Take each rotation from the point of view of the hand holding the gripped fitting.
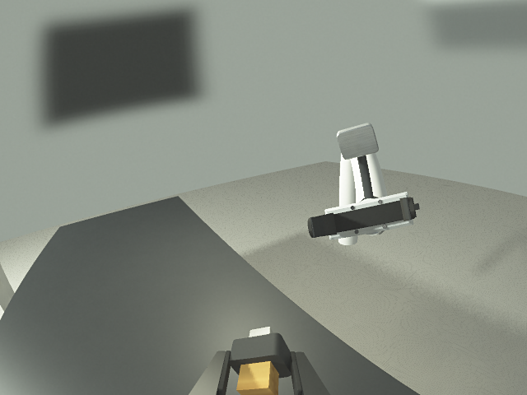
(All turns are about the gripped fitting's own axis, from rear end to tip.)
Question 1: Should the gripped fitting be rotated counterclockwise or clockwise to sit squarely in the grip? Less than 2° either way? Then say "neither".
Clockwise
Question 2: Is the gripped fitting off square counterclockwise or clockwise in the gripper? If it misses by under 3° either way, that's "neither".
Counterclockwise
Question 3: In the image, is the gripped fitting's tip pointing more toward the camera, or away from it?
Away
